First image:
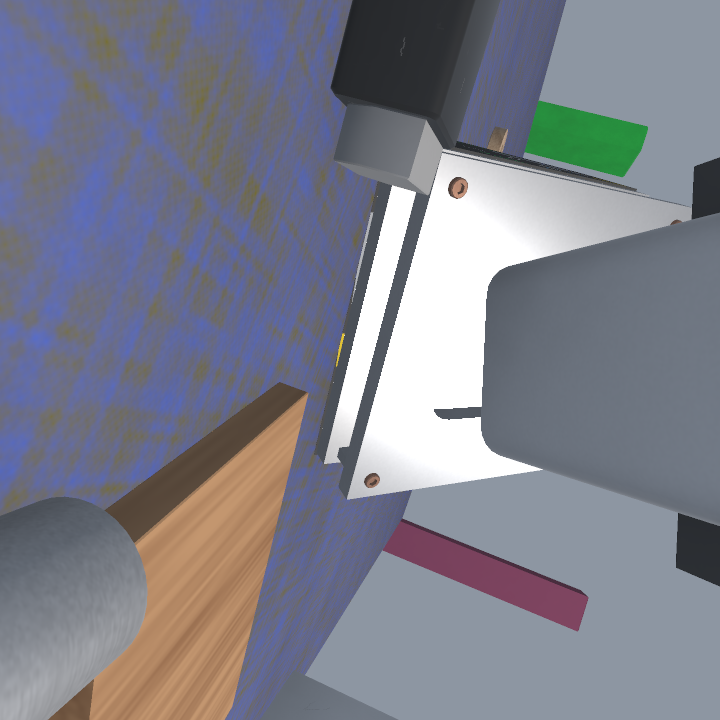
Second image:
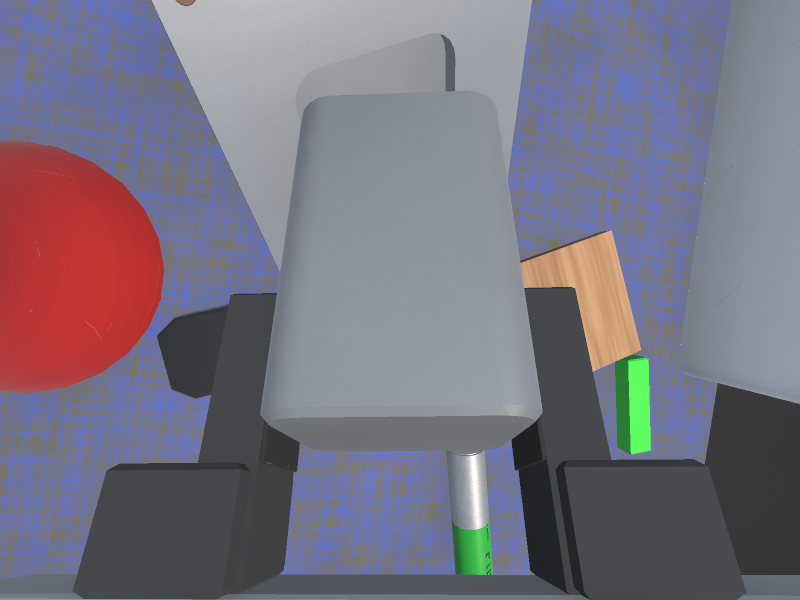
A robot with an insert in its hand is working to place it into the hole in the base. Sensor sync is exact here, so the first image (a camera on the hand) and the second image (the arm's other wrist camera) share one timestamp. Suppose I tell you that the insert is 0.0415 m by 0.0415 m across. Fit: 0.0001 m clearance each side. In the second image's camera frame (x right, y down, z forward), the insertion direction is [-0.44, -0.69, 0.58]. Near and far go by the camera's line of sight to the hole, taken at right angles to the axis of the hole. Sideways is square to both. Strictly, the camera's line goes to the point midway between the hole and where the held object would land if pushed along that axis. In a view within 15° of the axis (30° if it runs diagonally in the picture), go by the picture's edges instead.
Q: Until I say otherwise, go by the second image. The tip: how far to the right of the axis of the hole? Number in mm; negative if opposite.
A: -2.0
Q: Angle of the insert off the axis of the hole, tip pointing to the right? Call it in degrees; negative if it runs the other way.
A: 29
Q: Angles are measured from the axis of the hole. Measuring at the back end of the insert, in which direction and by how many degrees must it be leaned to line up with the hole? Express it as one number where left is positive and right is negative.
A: -29°
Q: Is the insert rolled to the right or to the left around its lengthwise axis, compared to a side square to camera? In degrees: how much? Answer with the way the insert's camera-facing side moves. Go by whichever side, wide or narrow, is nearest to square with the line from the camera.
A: 2 deg left
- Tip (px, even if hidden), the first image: (560, 363)
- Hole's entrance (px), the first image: (517, 345)
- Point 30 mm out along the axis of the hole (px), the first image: (613, 410)
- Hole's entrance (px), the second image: (385, 135)
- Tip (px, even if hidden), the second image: (401, 164)
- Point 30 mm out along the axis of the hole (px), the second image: (443, 197)
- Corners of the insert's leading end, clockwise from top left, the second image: (302, 97), (495, 90), (472, 212), (335, 216)
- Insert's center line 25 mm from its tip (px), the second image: (402, 251)
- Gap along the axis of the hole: 13.8 mm
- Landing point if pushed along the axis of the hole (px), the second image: (378, 137)
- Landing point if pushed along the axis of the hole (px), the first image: (520, 337)
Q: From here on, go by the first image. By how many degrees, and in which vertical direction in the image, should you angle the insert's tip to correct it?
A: 20° up
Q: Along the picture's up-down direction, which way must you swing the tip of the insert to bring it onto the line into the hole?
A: Upward
